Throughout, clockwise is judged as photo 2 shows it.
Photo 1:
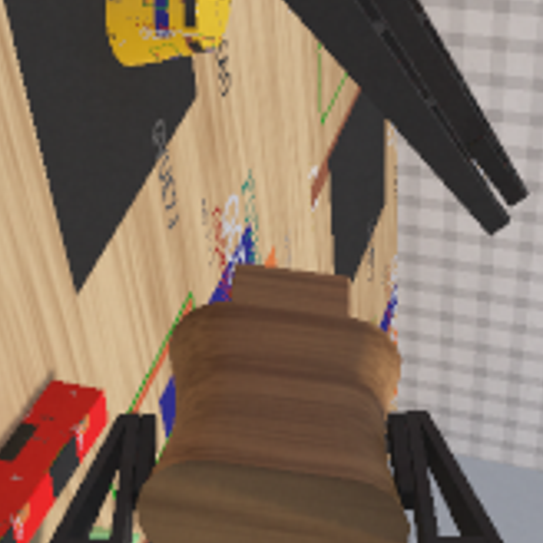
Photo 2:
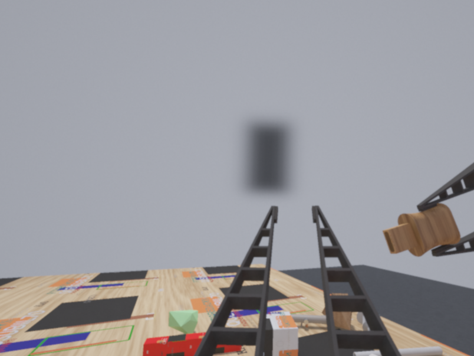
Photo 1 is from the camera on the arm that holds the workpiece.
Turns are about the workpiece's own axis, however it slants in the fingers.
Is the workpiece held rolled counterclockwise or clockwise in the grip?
Counterclockwise
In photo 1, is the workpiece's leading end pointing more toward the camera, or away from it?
Away
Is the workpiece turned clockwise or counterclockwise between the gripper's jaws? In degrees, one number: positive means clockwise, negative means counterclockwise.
-8
